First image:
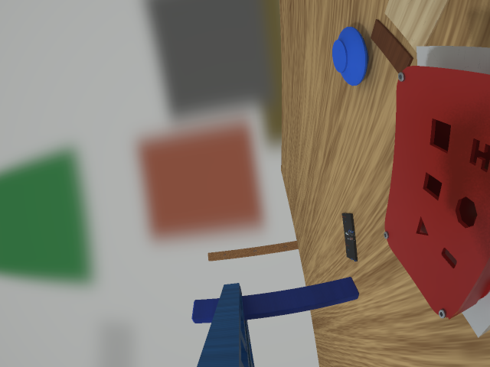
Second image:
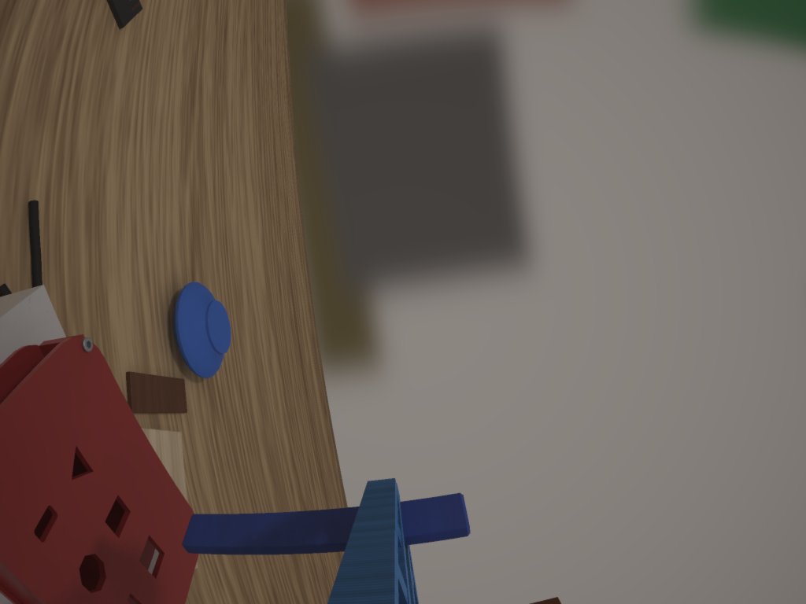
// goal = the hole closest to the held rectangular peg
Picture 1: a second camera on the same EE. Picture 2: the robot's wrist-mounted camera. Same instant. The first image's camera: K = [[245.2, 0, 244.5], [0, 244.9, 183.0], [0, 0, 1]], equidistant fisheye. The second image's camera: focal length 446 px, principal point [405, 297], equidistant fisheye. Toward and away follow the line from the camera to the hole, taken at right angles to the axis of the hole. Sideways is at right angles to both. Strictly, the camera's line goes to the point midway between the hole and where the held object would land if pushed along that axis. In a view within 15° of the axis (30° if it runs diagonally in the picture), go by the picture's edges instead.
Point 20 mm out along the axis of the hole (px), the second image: [102, 531]
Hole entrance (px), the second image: [46, 523]
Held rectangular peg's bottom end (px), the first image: [355, 287]
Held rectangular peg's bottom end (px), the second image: [188, 533]
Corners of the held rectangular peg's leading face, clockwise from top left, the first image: [351, 277], [359, 293], [358, 297], [351, 281]
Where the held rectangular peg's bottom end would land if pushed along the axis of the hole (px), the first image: [447, 256]
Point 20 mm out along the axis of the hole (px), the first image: [412, 272]
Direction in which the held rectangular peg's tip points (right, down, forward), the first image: [0.99, -0.14, -0.03]
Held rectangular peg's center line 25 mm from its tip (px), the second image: [303, 532]
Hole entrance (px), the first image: [448, 257]

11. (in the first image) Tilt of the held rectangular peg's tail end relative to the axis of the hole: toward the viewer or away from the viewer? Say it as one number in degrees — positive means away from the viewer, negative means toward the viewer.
0
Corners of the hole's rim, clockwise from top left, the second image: [49, 503], [59, 515], [43, 543], [33, 532]
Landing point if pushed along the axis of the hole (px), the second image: [48, 520]
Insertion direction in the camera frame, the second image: [-0.99, 0.15, 0.01]
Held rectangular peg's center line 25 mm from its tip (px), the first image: [283, 302]

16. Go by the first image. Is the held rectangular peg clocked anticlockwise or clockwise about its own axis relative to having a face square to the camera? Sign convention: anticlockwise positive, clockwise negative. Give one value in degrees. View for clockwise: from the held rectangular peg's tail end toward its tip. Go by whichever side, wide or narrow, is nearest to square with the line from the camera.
36
